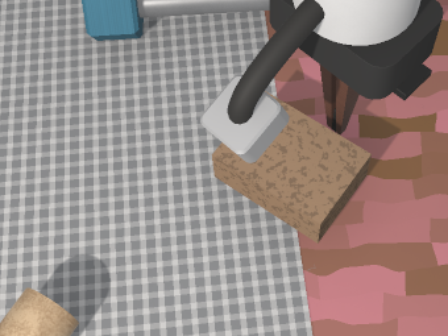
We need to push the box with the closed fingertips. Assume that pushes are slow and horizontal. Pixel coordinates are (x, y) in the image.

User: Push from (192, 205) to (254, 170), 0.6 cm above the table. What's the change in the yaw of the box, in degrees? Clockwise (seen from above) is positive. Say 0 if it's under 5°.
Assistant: 15
